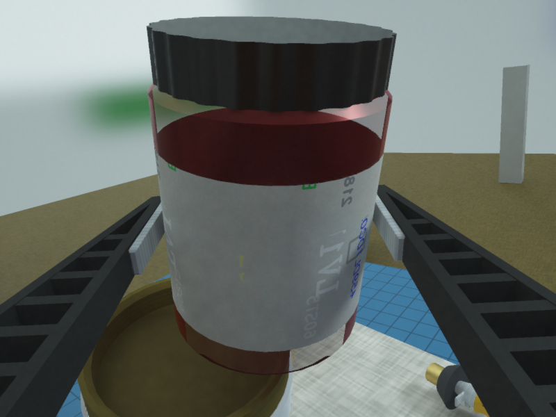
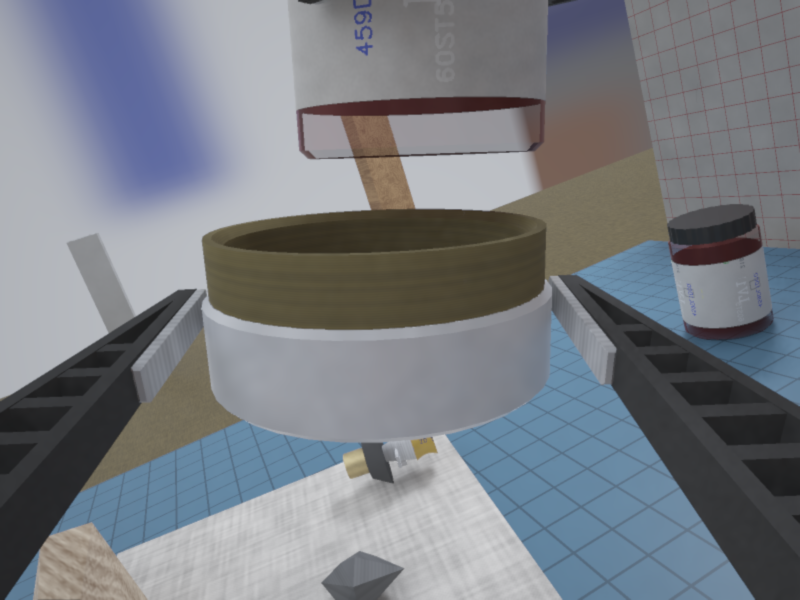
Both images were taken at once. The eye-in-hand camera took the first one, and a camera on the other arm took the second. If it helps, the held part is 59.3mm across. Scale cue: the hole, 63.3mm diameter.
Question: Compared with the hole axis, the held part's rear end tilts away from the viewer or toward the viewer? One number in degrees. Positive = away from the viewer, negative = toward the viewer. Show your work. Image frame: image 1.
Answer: If it were straight, the held part would be seen about 47° from end-on
It's seen about 47° from end-on
Its rear end leans 47 - 47 = 0°
=> 0
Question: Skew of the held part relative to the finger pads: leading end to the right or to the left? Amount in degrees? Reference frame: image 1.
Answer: left, 5 degrees
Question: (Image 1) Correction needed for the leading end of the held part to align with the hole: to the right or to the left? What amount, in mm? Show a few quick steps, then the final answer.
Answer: Leading end at (266, 304), hole at (188, 338)
Gap along the axis ≈ 14.1 mm
Pushed straight in, it lands at (265, 334)
Its miss has a component of 77.1 px to the right
Scale that way ≈ 2.89 px/mm
Offset = 77.1 / 2.89 = 26.7 mm
=> left, 26.7 mm
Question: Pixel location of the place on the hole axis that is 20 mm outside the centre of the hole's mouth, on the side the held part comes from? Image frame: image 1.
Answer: (183, 294)
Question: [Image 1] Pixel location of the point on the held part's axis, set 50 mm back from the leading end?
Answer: (269, 167)
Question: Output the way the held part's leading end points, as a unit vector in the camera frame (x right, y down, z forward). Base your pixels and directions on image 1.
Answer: [-0.03, 0.87, 0.49]
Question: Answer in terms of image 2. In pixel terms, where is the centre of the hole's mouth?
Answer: (375, 225)
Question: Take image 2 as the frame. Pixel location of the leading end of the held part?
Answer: (420, 154)
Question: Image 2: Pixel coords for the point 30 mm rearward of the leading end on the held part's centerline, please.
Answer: (417, 23)
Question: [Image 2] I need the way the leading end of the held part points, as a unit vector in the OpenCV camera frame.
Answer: [0.03, 0.97, 0.25]
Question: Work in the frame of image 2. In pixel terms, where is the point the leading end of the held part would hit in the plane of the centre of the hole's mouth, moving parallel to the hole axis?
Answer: (422, 212)
